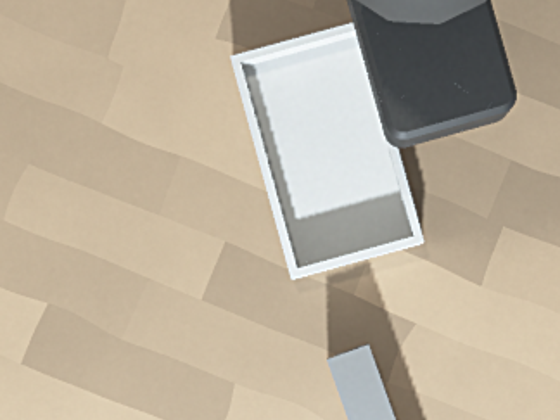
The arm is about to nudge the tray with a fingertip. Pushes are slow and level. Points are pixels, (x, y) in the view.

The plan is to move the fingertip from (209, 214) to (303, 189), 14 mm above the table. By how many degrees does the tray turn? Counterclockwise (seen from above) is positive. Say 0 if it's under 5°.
8
